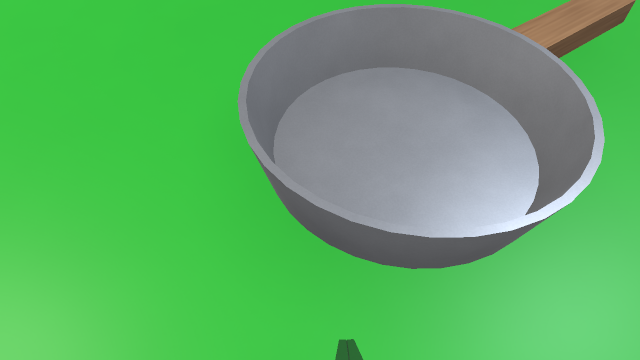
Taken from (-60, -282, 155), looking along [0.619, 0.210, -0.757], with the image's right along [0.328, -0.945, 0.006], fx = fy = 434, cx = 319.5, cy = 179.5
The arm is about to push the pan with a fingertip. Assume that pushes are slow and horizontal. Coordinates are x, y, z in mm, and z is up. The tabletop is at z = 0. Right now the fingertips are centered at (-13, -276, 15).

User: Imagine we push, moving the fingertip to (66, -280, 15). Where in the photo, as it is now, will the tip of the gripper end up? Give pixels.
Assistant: (410, 180)

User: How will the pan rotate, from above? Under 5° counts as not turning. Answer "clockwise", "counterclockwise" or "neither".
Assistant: neither

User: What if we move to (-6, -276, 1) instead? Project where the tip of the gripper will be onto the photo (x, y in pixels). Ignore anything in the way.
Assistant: (349, 352)

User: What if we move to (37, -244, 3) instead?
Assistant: (306, 227)
